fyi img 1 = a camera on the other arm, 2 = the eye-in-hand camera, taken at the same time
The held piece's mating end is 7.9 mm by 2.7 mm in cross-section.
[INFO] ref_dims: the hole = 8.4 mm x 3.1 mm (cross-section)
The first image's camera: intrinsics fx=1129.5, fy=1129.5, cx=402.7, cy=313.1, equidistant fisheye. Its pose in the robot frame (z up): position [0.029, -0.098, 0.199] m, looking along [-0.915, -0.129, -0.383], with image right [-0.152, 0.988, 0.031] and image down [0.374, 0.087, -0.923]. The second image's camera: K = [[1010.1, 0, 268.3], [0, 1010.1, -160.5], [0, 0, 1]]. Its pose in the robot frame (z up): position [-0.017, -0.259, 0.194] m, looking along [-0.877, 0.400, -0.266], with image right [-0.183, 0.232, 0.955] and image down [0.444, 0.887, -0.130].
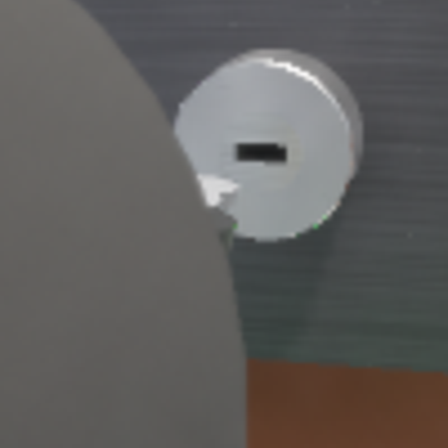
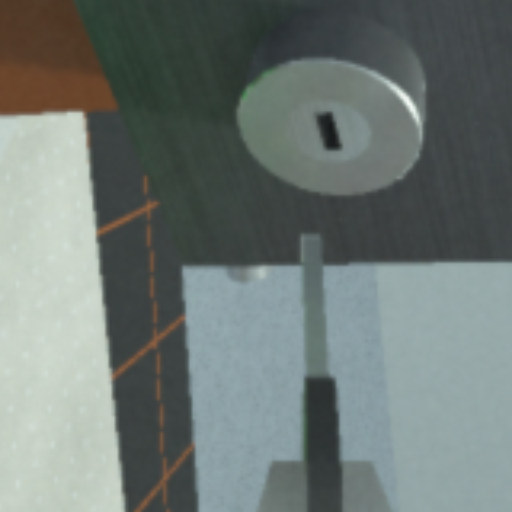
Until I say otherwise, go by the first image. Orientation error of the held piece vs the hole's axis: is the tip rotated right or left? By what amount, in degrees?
0°

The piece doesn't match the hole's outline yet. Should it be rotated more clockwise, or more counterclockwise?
It should be rotated more counterclockwise.

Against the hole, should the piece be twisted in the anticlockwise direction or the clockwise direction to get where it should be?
anticlockwise

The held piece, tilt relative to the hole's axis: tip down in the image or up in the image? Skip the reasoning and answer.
Down

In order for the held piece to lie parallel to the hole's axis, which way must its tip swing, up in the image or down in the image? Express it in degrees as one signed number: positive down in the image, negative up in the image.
-10

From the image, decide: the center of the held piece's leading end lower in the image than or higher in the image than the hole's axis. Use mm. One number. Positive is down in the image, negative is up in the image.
0.0
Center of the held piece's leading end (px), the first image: (227,190)
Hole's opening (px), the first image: (260,152)
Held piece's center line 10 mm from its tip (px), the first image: (209,197)
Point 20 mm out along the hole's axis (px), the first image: (231,186)
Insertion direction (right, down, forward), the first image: [0.10, -0.38, 0.92]
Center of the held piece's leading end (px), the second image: (310,241)
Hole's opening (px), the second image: (328,131)
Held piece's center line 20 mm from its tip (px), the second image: (316,366)
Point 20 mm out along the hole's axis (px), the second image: (312,230)
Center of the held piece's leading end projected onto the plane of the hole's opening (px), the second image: (328,131)
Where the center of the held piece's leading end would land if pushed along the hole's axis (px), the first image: (260,152)

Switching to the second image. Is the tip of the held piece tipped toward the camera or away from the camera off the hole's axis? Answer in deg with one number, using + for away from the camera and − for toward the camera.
4
